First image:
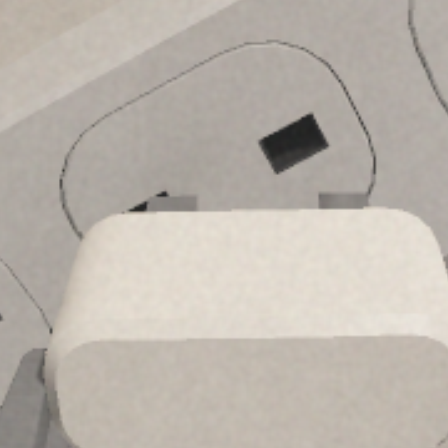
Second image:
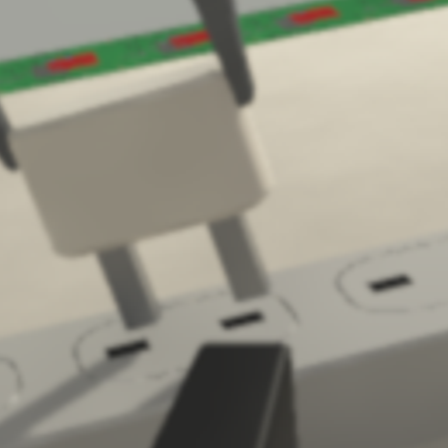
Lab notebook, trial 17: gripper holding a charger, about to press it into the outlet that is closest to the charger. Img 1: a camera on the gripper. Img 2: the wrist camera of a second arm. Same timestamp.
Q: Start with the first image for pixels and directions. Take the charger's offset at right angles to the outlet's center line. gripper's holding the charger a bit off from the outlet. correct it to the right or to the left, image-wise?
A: to the left
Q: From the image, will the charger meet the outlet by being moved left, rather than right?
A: Yes
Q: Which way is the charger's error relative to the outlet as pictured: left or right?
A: Right
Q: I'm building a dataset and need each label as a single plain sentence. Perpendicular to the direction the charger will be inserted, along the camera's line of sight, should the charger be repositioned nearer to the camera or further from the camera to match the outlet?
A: It should be repositioned nearer to the camera.
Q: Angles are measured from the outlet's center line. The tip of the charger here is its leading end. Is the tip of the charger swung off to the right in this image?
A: Yes.
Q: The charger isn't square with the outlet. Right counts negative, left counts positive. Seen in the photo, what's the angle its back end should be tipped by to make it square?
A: -9°
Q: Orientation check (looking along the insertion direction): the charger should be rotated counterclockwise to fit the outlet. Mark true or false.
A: True
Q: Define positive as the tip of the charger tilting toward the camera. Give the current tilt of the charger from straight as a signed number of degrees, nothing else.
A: -5
